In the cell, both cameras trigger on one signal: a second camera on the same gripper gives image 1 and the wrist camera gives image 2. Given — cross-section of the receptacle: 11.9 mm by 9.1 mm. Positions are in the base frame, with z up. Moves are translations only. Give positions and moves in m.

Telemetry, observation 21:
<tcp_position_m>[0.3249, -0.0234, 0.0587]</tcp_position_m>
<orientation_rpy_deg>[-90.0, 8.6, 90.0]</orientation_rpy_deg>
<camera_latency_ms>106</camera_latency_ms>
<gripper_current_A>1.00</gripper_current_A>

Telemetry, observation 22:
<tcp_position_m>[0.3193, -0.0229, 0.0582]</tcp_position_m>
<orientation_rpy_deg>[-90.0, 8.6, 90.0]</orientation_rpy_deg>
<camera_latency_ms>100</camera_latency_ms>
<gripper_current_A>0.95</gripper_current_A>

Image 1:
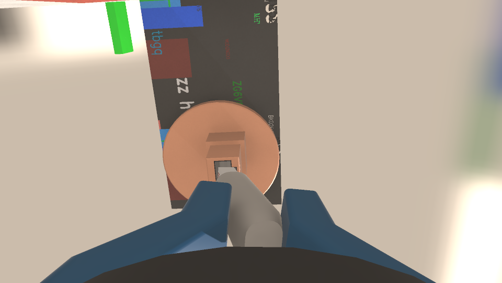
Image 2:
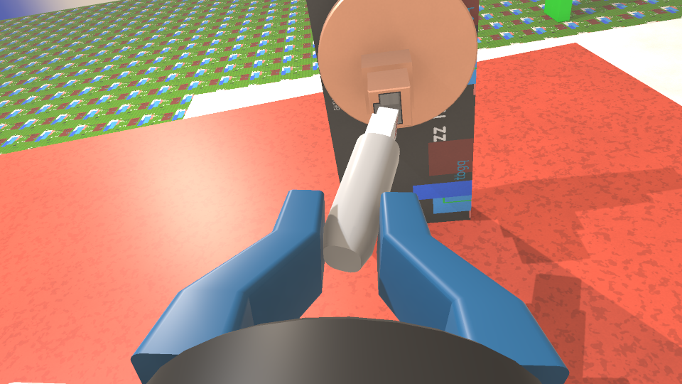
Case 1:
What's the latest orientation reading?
[-90.0, 8.6, 90.0]
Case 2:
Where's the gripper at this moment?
[0.3193, -0.0229, 0.0582]
